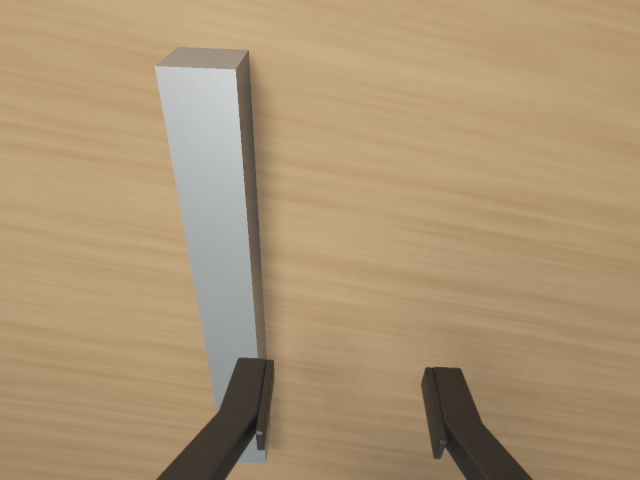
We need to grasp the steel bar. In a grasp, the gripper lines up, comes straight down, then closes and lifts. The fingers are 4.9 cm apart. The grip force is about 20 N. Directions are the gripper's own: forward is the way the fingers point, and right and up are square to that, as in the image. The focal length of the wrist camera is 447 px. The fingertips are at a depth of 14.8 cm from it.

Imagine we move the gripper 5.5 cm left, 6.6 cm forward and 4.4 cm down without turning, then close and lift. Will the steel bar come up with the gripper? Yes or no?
Yes

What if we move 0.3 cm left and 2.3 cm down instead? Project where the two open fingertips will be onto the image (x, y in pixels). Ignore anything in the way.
(266, 409) and (402, 415)

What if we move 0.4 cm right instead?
(285, 368) and (434, 375)
